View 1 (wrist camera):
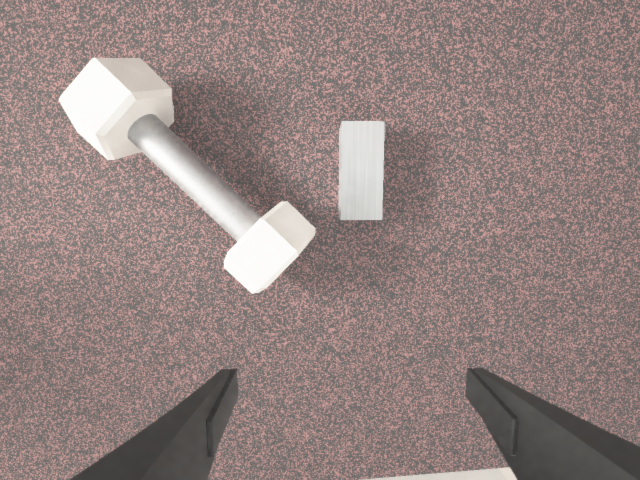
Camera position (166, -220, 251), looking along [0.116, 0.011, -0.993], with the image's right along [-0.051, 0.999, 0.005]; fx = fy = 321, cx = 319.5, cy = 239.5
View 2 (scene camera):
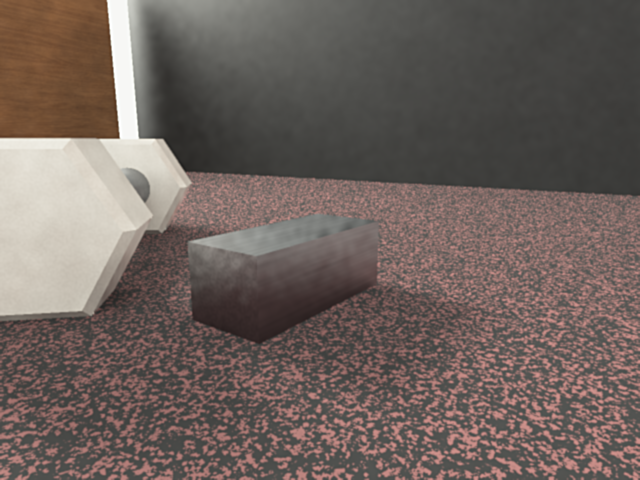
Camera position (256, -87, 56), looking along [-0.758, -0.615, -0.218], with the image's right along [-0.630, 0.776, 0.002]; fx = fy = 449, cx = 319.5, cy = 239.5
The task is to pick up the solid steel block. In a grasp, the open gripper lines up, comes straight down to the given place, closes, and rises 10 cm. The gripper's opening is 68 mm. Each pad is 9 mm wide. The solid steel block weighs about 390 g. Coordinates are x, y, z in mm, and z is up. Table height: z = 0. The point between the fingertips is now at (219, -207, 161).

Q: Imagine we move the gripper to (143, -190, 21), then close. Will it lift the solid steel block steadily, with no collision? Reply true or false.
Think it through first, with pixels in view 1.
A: Open fingertips: (313, 171) and (409, 171)
Their height above the table: 21 mm
Way in: clear.
The fingers overlap it by 5 mm from their tips.
Width at the pads: 28 mm
Once gripped, the pads press on it head-on.
Weight: about 390 g
Center of mass: (359, 173), 1 mm horizontally from the middle of where it's gripped
The pads can hold that.
Answer: true
